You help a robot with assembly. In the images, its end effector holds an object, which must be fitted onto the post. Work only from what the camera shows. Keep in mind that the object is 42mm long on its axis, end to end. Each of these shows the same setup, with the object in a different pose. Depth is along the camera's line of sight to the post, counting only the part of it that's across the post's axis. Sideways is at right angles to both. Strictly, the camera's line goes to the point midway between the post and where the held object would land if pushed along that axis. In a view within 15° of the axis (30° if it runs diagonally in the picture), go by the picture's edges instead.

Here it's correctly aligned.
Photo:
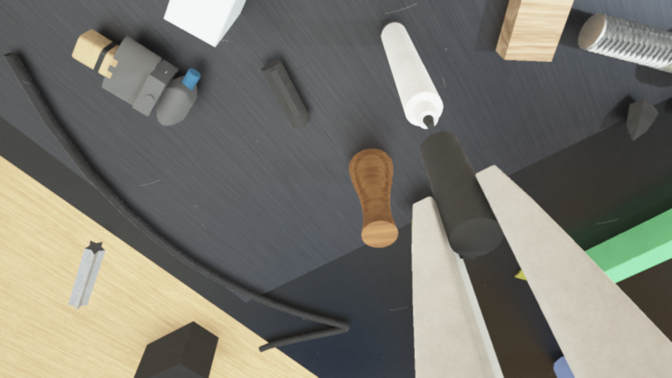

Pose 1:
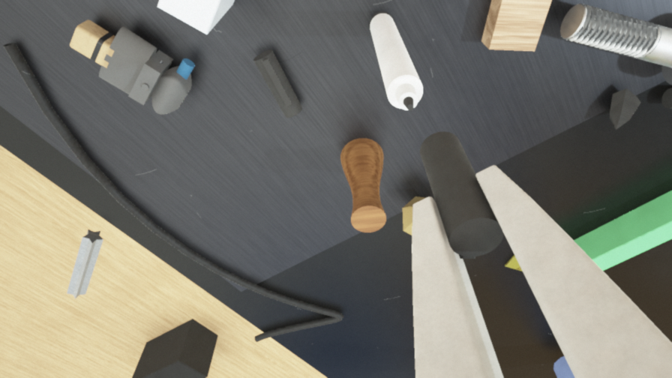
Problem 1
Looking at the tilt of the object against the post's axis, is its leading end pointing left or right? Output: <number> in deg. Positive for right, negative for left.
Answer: 0
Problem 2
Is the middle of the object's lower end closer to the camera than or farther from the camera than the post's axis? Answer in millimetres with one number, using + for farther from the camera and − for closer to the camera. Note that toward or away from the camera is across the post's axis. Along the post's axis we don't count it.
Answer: 4.7
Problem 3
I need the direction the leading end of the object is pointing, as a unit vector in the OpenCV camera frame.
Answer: [0.00, -0.60, 0.80]

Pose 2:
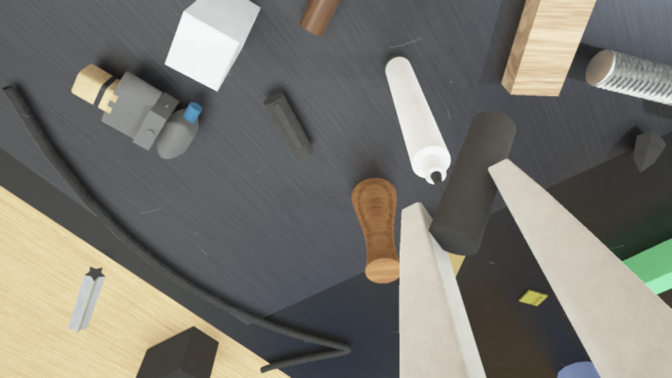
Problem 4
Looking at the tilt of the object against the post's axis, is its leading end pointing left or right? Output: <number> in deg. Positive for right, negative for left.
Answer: 33
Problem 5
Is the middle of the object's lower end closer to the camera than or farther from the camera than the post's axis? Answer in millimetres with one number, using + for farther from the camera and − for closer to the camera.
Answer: -15.4
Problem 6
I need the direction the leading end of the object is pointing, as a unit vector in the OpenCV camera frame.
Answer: [0.43, -0.78, 0.46]

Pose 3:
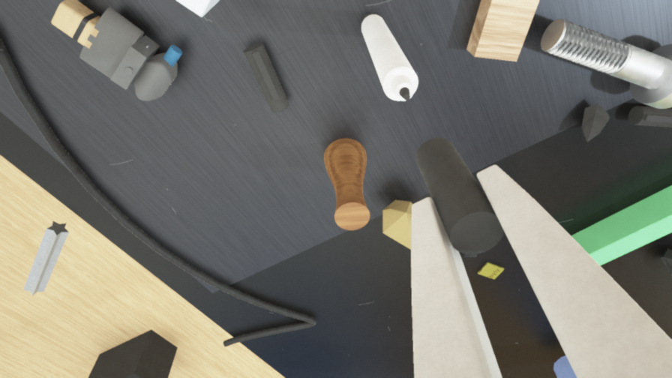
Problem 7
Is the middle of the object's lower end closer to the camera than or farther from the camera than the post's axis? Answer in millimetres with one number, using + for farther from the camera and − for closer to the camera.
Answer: 9.2
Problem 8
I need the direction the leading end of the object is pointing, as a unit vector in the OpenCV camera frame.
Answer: [-0.03, -0.53, 0.85]

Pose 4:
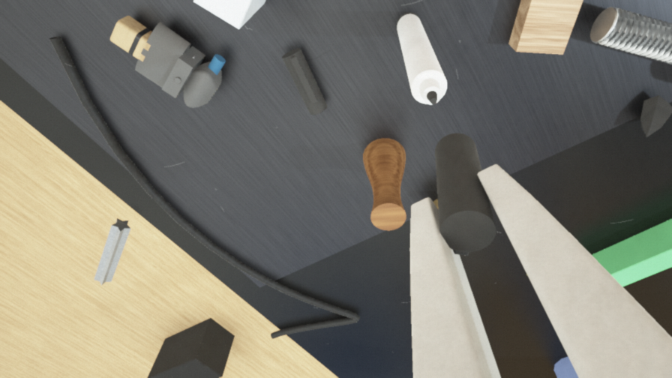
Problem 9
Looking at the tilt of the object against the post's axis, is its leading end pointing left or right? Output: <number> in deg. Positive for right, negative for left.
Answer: 5
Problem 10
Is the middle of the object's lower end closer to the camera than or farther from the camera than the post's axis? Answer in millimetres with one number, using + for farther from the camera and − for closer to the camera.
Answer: 5.9
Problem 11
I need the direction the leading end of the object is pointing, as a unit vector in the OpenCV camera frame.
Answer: [0.17, -0.55, 0.82]

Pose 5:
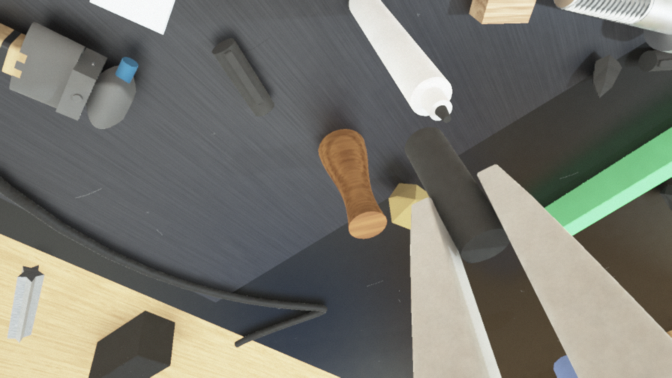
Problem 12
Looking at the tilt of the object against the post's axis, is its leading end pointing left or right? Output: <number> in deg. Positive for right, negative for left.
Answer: 0
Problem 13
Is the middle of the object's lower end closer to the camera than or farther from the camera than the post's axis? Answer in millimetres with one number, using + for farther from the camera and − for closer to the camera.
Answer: 2.6
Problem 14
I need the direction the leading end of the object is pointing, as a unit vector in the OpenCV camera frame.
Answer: [-0.22, -0.69, 0.69]

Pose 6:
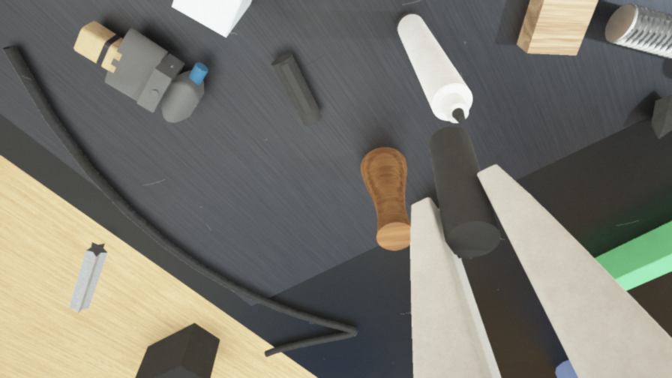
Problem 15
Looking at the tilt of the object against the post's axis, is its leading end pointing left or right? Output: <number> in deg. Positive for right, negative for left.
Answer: 6
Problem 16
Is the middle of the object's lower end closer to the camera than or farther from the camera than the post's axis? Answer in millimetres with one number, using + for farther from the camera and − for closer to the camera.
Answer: 1.4
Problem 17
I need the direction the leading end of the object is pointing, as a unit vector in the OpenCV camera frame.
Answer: [0.08, -0.66, 0.75]
